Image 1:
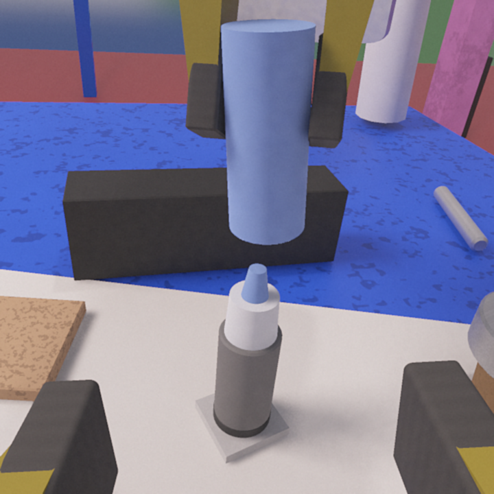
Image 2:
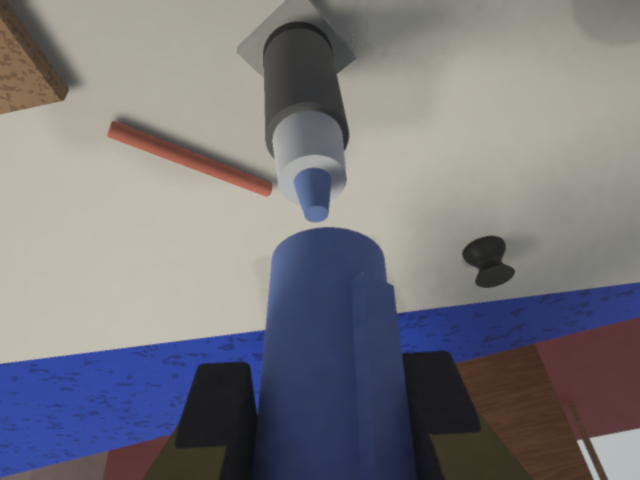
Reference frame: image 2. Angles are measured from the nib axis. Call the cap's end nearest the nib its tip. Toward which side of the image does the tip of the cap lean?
Right
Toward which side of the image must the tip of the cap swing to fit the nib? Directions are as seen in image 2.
Left
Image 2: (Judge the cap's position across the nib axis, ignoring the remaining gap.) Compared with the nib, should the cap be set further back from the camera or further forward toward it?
Further back
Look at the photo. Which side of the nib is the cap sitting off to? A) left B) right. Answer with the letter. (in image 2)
B
